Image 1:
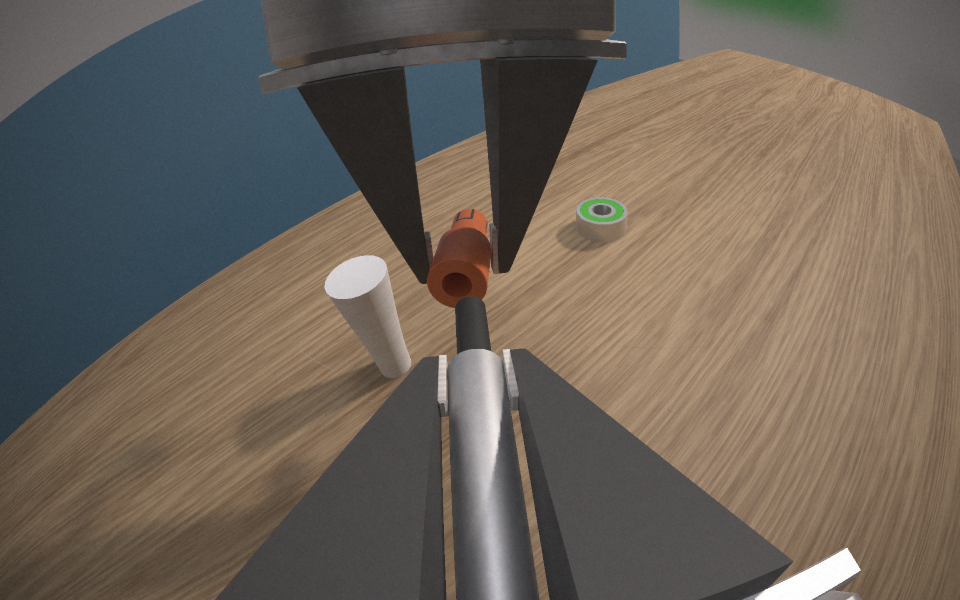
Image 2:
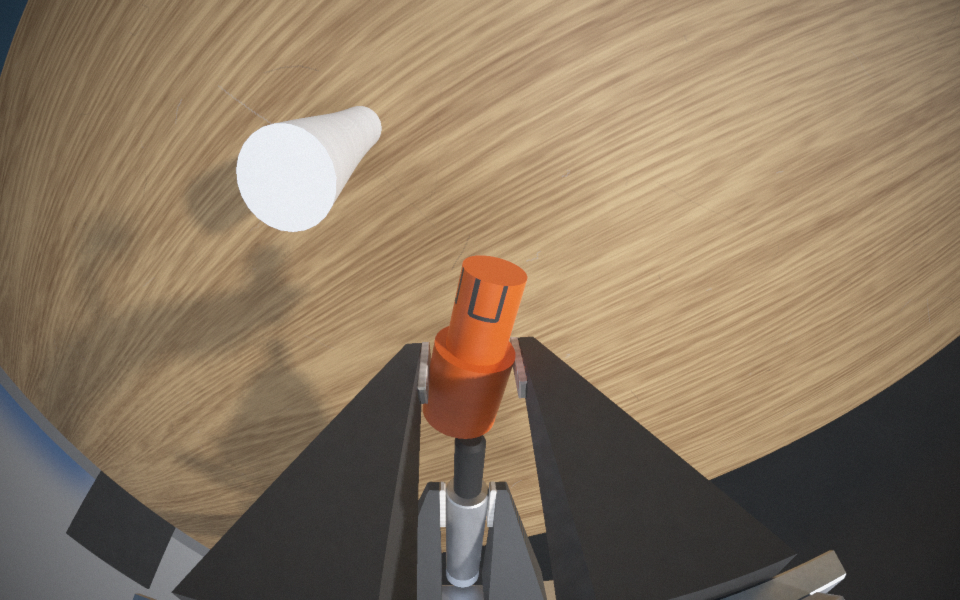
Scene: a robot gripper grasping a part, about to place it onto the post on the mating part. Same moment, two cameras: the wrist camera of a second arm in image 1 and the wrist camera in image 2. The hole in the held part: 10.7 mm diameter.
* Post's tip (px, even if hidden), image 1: (470, 305)
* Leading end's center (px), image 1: (456, 285)
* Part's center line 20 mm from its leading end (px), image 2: (472, 358)
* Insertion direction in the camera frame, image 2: [-0.06, 0.87, 0.48]
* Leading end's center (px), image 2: (458, 412)
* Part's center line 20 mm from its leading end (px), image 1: (463, 255)
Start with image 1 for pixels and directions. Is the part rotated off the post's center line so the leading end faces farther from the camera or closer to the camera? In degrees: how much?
0°
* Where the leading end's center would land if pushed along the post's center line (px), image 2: (457, 439)
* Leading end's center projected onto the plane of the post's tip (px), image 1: (457, 305)
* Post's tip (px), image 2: (470, 438)
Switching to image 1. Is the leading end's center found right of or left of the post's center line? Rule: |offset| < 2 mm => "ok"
Left
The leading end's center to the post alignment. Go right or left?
Right
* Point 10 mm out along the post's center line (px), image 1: (468, 288)
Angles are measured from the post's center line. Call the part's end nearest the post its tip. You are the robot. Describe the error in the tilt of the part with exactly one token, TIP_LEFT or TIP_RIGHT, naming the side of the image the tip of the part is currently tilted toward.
TIP_LEFT
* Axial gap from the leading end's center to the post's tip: 11.9 mm
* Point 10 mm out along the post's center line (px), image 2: (472, 415)
